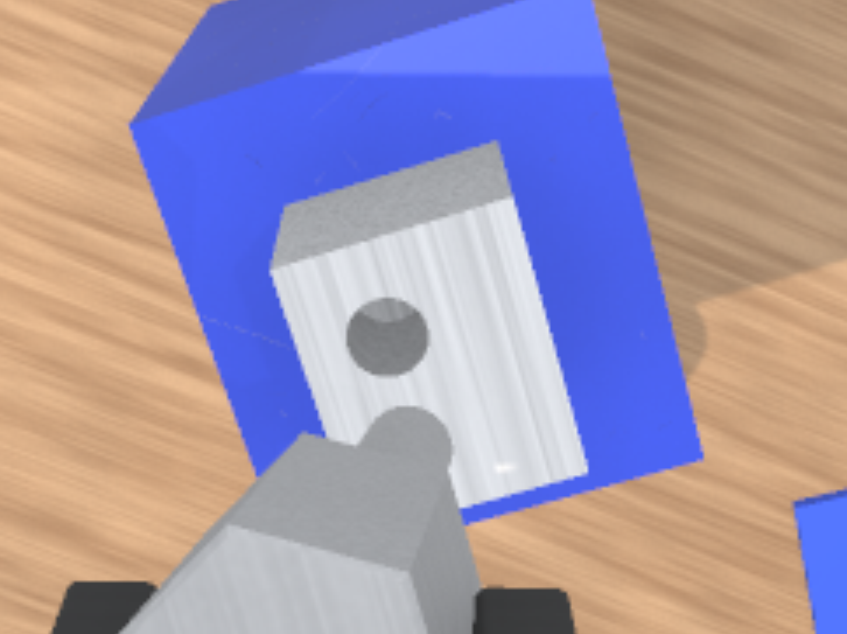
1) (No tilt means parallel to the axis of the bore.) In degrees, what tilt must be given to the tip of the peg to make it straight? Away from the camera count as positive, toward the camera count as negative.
-10°
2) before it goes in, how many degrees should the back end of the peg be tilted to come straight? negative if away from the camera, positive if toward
-10°
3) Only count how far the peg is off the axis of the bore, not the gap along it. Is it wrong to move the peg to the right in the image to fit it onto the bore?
Yes
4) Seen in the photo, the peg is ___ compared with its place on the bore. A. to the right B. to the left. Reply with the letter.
A
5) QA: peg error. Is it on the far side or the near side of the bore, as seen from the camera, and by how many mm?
Far side, 1 mm
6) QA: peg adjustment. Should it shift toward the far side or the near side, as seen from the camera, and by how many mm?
Near side, 1 mm
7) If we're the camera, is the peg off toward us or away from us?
away from us
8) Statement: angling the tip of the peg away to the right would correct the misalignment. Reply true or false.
false
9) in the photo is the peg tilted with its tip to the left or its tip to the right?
right
